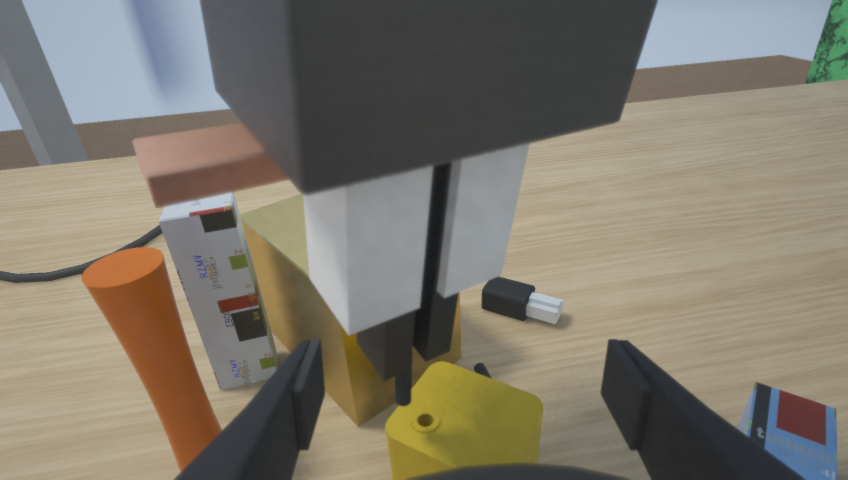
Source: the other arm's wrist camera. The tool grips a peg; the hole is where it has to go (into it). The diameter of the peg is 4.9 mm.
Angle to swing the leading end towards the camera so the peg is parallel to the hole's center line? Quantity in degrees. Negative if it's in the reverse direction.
1.7
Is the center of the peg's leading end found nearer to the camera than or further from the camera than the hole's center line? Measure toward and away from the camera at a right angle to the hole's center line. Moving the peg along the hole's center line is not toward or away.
nearer
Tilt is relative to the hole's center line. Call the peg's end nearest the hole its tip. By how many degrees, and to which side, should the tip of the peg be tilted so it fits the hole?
4.4° to the right
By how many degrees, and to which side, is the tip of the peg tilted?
4.4° to the left
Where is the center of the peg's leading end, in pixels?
(403, 399)
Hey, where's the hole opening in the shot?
(425, 419)
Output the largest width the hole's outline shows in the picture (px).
16
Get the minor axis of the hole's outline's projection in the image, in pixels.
13
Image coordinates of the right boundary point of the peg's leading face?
(411, 399)
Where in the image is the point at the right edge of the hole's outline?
(433, 418)
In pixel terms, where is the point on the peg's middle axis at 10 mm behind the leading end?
(403, 376)
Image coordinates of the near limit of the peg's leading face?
(403, 406)
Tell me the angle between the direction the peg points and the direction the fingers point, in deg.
5.0
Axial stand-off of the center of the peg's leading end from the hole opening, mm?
14.7 mm
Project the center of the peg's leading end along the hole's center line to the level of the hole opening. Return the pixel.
(406, 432)
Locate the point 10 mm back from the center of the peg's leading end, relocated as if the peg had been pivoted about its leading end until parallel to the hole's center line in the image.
(400, 375)
